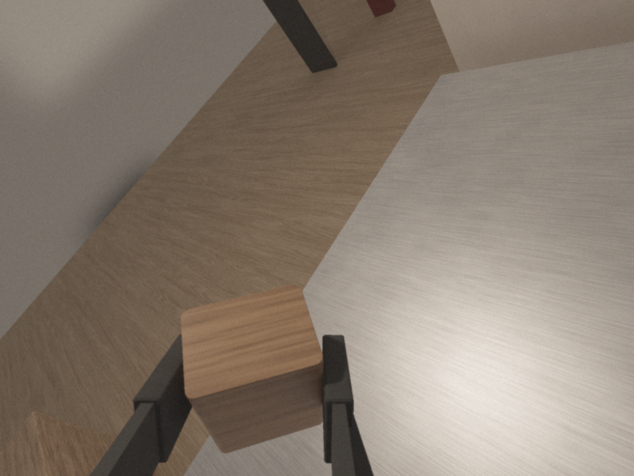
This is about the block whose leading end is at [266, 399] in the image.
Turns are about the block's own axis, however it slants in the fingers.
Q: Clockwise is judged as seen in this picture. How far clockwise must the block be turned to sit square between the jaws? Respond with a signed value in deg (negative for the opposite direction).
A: 16
